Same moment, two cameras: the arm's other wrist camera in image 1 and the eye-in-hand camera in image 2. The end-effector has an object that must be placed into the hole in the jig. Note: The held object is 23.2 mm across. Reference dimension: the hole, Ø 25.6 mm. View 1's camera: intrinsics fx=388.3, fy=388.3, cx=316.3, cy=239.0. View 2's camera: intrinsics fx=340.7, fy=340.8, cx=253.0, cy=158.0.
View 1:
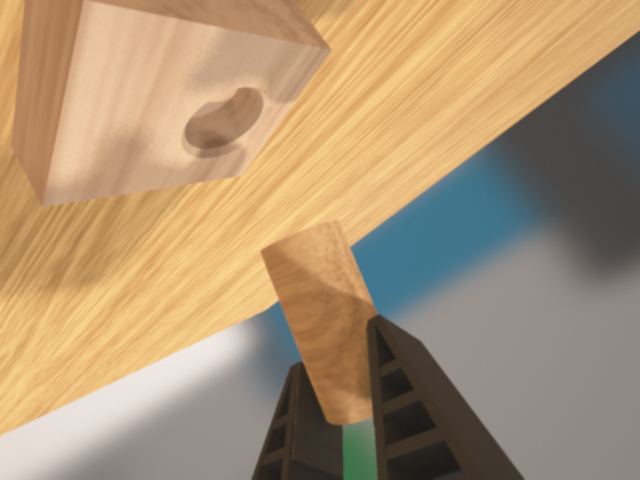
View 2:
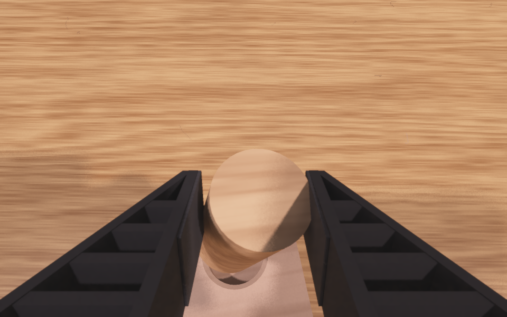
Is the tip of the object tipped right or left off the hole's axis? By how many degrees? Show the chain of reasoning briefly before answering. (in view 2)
Tip at (229, 237)
30 mm back along its center line: (247, 216)
If it were straight, that would be at (222, 215)
The difference has a component of 24.7 px right
At about 3.82 px/mm, that's 24.7 / 3.82 = 6.5 mm
Its tail end leans asin(6.5 / 30) = 13° that way, so its tip points left
So: 13 degrees left
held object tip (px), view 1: (299, 236)
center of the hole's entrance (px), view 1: (229, 125)
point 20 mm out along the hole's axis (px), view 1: (263, 179)
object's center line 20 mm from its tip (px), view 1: (326, 304)
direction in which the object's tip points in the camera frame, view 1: [-0.38, -0.92, 0.07]
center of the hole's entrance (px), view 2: (235, 254)
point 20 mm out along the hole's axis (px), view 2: (232, 246)
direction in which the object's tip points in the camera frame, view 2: [-0.22, 0.39, 0.89]
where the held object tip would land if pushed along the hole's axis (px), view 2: (235, 254)
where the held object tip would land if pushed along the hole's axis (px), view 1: (228, 125)
